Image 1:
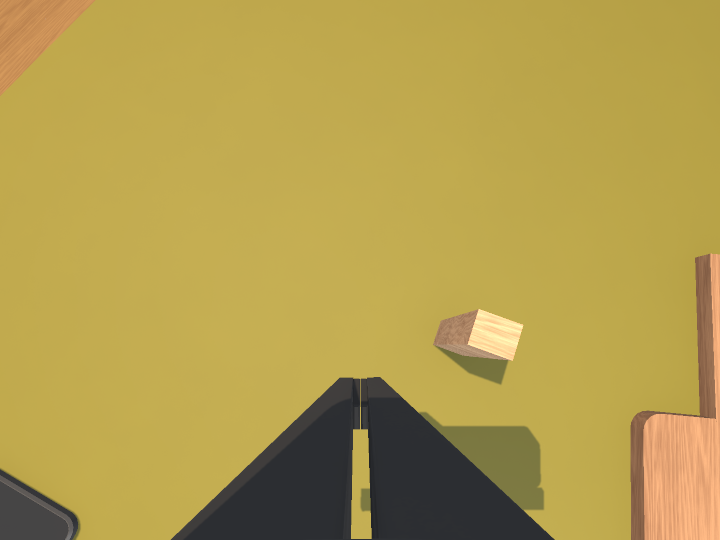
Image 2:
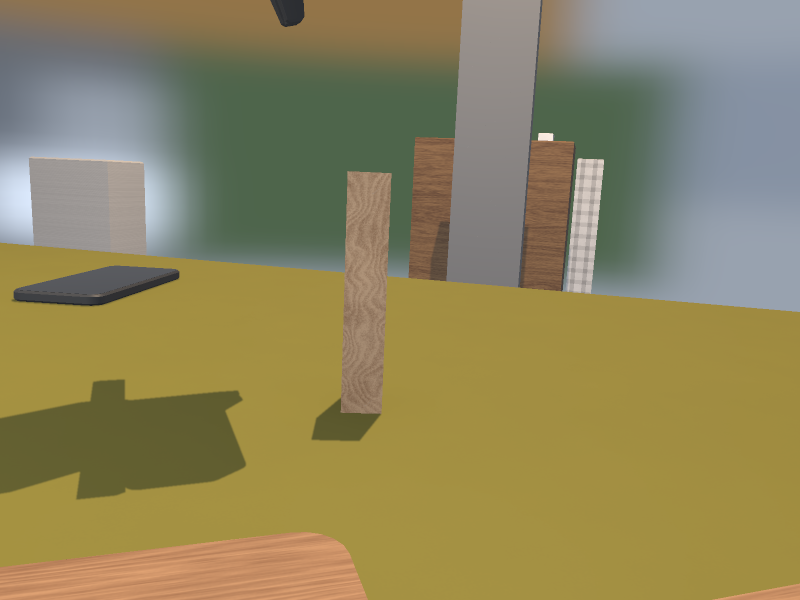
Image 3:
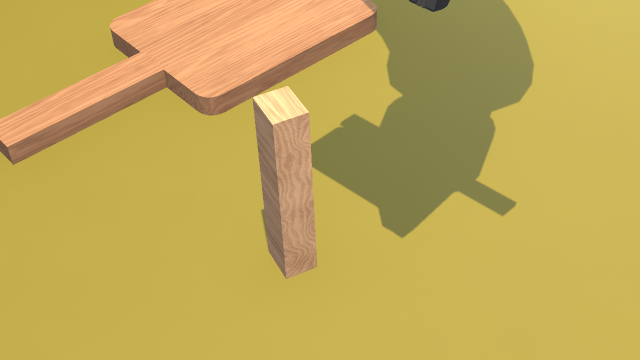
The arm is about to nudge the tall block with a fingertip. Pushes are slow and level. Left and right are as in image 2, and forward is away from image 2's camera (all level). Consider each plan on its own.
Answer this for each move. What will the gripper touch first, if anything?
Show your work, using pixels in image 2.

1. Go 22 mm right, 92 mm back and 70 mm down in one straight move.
Path of the gripper's tip: [293, 23] to [310, 175]
Height above the table: 168 mm to 98 mm
Nothing is in the way.
Answer: Nothing

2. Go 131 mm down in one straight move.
Path of the gripper's tip: [293, 23] to [289, 296]
Height above the table: 168 mm to 37 mm
Nothing is in the way.
Answer: Nothing

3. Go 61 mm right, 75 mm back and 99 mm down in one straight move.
Path of the gripper's tip: [293, 23] to [415, 256]
Height above the table: 168 mm to 70 mm
After 94 mm, a finger hits the tall block at [362, 172].
Answer: The tall block

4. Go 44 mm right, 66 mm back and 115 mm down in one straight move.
Path of the gripper's tip: [293, 23] to [371, 291]
Height above the table: 168 mm to 54 mm
After 85 mm, a finger hits the tall block at [349, 171].
Answer: The tall block
